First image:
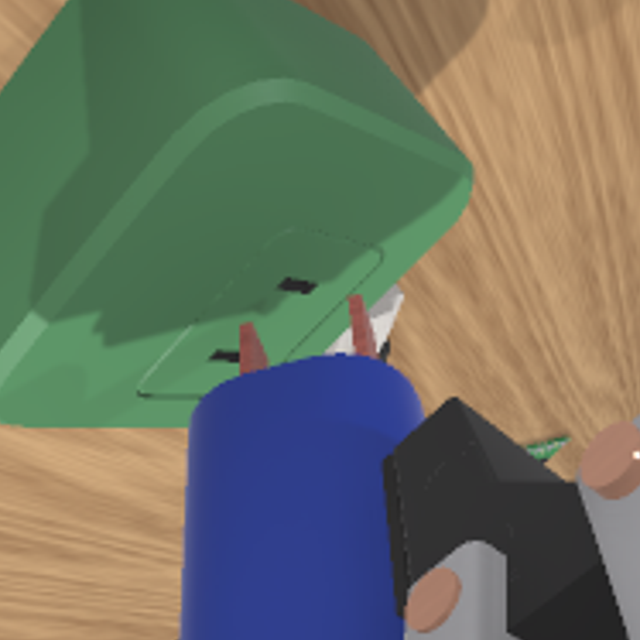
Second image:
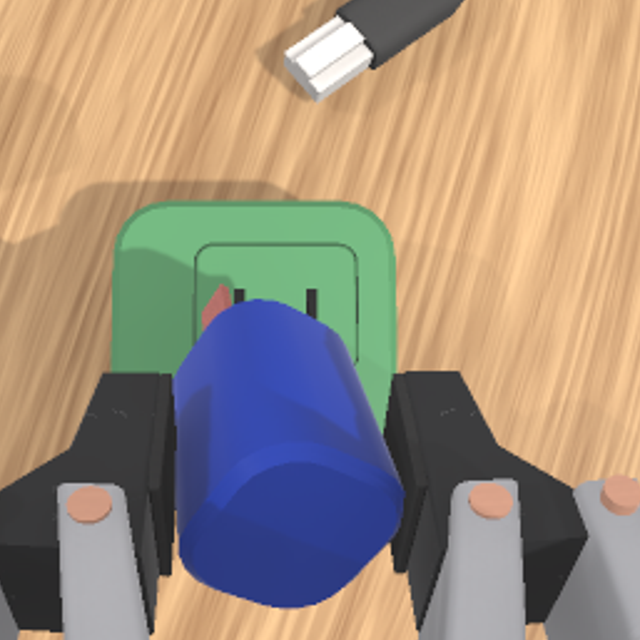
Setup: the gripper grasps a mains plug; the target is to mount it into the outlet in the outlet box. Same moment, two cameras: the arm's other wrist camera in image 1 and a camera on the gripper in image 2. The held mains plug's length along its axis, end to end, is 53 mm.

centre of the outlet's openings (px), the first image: (263, 322)
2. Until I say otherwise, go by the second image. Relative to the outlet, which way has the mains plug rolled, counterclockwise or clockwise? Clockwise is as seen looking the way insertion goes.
clockwise
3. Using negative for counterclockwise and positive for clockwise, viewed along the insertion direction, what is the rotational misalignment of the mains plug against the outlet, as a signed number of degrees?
+30°
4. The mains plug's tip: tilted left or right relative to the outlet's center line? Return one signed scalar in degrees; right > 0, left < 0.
-6
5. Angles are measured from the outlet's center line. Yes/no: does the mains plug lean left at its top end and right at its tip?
no
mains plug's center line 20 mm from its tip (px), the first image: (316, 454)
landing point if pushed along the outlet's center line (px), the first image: (282, 291)
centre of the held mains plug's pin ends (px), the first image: (307, 327)
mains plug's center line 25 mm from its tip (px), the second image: (265, 401)
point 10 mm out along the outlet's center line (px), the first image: (306, 386)
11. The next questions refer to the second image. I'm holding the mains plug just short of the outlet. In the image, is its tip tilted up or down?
Up
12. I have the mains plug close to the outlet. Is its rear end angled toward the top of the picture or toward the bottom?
Bottom
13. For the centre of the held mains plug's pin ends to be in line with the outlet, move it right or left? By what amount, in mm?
5.2 mm right
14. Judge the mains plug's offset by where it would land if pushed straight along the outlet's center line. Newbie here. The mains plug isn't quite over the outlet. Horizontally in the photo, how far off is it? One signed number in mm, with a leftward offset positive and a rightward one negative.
+5.2 mm
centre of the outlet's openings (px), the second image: (276, 308)
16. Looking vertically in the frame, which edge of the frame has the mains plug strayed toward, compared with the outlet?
The bottom edge
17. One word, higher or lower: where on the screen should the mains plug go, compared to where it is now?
higher
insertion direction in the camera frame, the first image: [-0.51, -0.79, 0.35]
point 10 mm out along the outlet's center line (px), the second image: (278, 302)
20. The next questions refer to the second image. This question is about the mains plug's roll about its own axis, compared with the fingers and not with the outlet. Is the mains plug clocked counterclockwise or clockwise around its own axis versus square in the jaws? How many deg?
32° clockwise
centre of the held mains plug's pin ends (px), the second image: (246, 315)
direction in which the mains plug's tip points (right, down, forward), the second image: [-0.10, -0.47, 0.88]
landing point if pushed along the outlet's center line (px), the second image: (246, 318)
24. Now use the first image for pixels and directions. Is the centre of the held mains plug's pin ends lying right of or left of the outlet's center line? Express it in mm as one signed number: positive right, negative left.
+3.9
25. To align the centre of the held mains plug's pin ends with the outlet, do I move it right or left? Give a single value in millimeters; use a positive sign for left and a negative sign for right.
+3.9
